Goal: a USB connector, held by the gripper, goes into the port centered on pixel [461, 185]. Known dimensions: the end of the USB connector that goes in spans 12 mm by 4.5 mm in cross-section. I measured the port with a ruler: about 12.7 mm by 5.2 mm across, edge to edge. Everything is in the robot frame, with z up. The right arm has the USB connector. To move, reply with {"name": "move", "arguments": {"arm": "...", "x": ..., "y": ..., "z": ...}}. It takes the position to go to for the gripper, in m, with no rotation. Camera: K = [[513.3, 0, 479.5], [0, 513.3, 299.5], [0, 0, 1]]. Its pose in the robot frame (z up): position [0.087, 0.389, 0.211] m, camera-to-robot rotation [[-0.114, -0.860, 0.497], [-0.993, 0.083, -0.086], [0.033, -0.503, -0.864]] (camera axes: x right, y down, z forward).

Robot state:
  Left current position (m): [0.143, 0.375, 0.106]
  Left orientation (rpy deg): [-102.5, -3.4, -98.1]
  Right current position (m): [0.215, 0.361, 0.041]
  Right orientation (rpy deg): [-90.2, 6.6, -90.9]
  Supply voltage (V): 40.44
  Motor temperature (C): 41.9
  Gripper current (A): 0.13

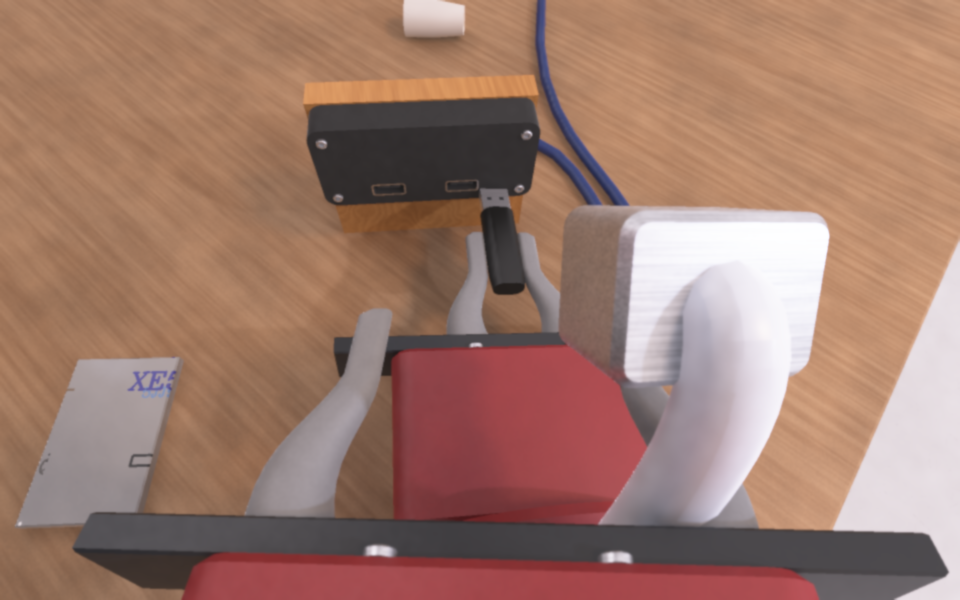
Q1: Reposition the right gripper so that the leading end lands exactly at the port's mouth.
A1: {"name": "move", "arguments": {"arm": "right", "x": 0.216, "y": 0.374, "z": 0.045}}
